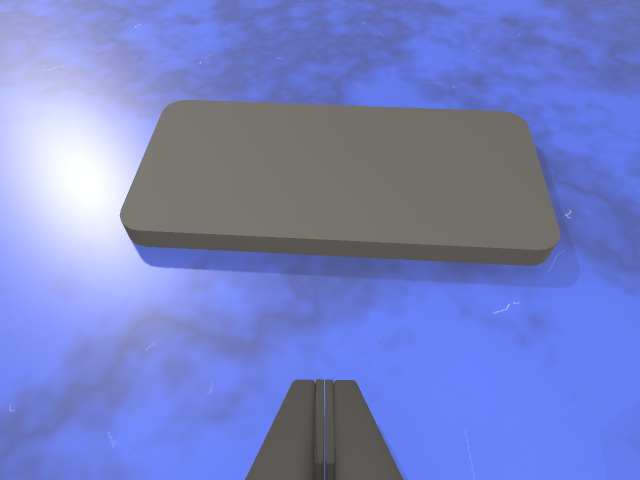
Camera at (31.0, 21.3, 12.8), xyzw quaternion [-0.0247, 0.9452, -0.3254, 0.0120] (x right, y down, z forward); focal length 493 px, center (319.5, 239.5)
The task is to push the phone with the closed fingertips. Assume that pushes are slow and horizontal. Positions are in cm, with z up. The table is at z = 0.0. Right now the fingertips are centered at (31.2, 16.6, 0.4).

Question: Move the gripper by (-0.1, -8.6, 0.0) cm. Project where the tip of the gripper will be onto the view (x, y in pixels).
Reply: (337, 162)

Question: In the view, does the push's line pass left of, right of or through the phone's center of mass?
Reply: Through it

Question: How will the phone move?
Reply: It slides along with almost no turn.
